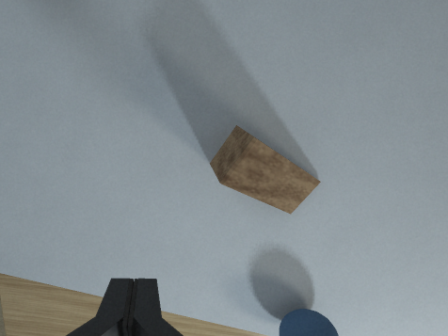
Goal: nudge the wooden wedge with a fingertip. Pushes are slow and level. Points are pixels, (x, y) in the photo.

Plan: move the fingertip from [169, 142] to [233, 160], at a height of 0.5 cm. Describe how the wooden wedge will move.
It slides along with almost no turn.

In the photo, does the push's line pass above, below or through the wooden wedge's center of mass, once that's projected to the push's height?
Through it

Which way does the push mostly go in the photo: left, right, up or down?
right
